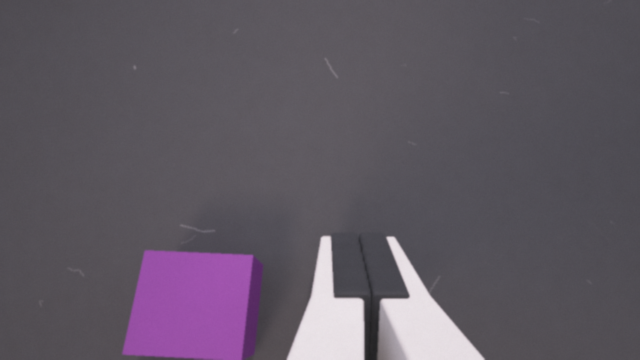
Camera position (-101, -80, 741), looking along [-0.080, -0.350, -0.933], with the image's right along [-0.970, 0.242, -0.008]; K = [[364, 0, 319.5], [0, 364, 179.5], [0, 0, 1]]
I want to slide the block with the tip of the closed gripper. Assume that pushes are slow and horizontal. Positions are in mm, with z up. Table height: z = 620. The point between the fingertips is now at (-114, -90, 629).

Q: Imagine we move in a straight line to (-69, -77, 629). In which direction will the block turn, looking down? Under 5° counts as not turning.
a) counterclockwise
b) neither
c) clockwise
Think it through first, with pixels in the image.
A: The push goes from (357, 273) to (211, 359).
In the image, it goes mostly left.
The center of mass is at (201, 304).
The push's line passes below the center of mass.
Pushing left, below the center of mass, turns it clockwise.
Answer: c

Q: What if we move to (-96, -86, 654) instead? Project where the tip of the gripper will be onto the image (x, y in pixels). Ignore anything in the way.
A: (292, 298)
